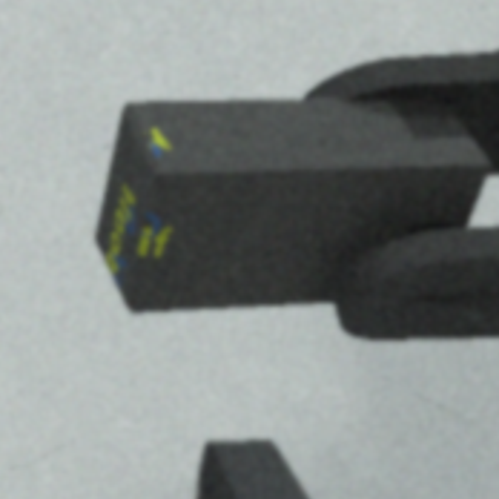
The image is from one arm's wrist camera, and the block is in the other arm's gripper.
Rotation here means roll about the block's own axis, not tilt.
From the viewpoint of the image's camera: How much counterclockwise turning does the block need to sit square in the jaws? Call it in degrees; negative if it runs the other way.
-23

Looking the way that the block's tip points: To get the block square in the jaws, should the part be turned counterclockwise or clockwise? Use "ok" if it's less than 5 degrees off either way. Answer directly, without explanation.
counterclockwise

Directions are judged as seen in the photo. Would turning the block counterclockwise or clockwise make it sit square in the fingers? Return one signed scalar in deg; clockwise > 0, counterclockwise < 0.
23

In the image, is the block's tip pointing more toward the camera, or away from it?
toward
